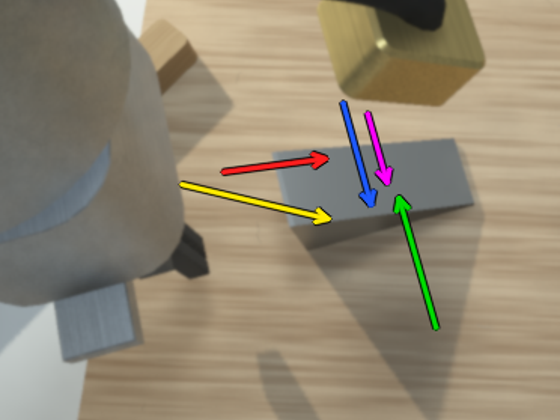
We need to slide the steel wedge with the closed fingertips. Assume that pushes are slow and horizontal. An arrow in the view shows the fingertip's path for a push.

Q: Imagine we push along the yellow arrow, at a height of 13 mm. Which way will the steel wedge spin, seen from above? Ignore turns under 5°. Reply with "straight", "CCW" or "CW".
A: CCW
